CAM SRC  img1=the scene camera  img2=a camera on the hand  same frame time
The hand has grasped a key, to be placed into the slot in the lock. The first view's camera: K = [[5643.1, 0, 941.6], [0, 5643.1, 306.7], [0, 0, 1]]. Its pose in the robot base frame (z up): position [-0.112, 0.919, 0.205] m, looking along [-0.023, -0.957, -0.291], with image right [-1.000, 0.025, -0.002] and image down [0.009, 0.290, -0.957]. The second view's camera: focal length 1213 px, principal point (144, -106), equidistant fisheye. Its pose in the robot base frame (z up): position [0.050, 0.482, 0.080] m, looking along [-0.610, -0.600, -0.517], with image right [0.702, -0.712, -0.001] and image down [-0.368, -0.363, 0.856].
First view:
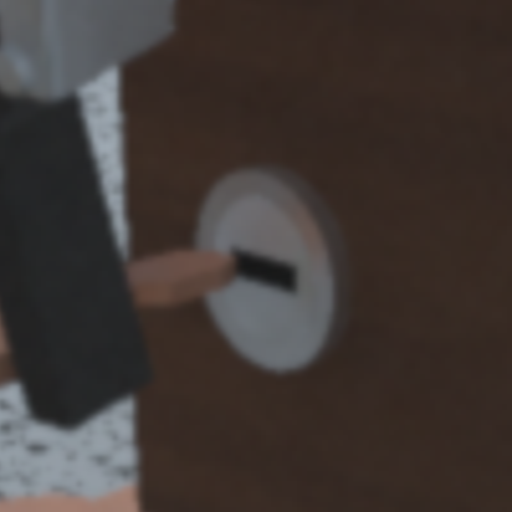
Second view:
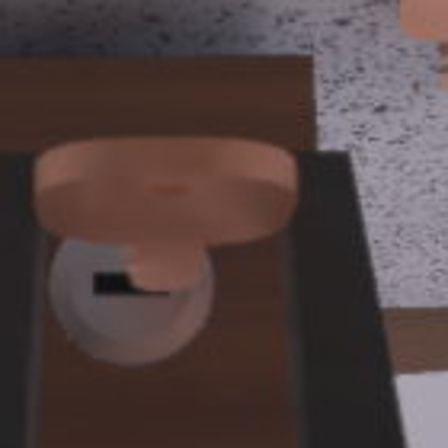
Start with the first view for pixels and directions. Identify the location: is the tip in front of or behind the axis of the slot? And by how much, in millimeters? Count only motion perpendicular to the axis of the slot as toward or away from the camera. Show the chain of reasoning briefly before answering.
The first view: tip at (227, 265), slot at (264, 270)
The second view: tip at (160, 282), slot at (131, 283)
Let g be the gap along the axis, d the offset away from the first view's camera, and s the offset downward in the first view
s ≈ -1.5 mm
In the first view it looks 3.3 mm out along the axis: 0.78 g + 0.62 d = 3.3
In the second view it looks 3.5 mm across the axis (right is positive): 0.98 d - 0.19 s = 3.5
Solving: g = 1.6 mm, d = 3.3 mm
So: 3.3 mm behind
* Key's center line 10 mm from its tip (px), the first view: (148, 286)
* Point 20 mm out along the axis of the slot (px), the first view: (108, 314)
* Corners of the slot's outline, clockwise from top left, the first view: (231, 246), (296, 265), (297, 294), (232, 276)
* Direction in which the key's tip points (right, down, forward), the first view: [0.69, -0.21, 0.69]
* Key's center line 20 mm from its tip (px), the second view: (162, 241)
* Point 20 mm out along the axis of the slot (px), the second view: (124, 243)
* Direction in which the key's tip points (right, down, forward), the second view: [0.00, 0.52, 0.86]
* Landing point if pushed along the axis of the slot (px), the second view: (160, 285)
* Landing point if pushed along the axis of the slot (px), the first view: (240, 261)
